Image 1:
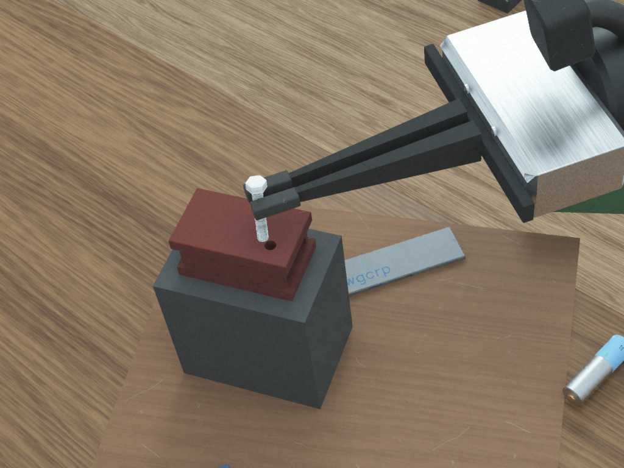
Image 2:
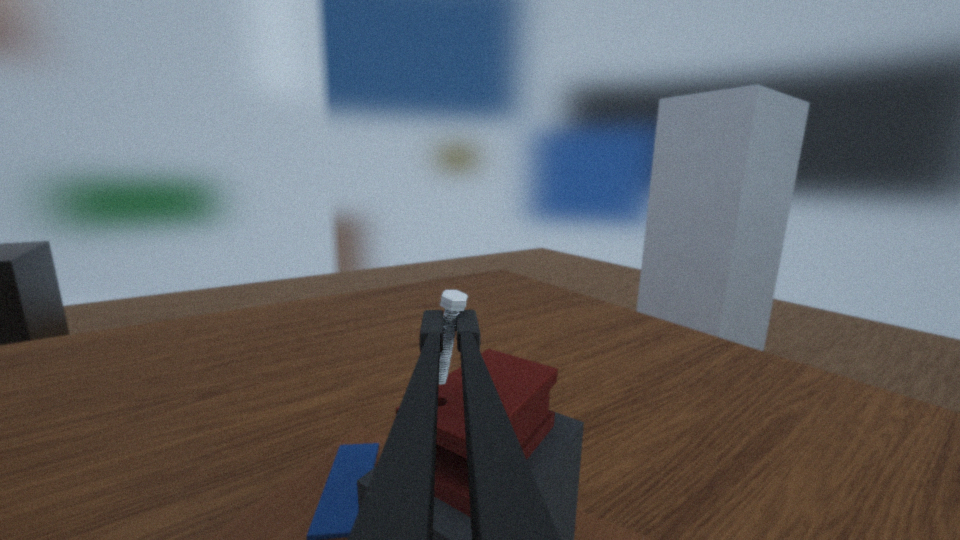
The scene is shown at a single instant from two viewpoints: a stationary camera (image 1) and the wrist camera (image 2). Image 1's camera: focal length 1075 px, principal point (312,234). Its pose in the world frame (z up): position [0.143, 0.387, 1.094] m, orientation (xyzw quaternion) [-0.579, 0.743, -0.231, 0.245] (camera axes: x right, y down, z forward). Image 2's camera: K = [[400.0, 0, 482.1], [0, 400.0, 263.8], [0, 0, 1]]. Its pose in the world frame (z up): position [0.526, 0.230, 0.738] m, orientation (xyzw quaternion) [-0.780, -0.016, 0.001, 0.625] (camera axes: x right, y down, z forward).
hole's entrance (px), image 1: (270,245)
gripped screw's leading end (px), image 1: (263,238)
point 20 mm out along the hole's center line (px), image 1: (265,221)
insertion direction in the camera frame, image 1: [0.10, 0.63, 0.77]
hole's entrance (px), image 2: (439,401)
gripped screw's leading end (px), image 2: (439,380)
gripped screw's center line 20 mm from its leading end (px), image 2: (447,337)
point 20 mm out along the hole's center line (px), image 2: (439,356)
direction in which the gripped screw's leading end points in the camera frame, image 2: [-0.19, 0.94, 0.28]
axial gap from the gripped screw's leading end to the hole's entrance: 7.7 mm
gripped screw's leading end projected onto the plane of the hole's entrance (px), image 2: (439,397)
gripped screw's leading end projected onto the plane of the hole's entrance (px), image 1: (264,247)
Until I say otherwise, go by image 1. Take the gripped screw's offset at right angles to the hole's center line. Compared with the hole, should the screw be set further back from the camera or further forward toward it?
Further back
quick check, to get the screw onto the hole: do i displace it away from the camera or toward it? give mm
away from the camera, 0.6 mm
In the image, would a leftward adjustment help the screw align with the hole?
No
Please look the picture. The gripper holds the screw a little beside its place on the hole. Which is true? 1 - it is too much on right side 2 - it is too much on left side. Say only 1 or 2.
2
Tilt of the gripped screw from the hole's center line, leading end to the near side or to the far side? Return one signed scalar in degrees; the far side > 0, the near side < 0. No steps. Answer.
-9.9
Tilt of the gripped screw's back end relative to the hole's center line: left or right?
right
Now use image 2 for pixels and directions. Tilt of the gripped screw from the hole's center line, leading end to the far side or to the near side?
far side
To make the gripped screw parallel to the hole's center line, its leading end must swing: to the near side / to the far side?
near side
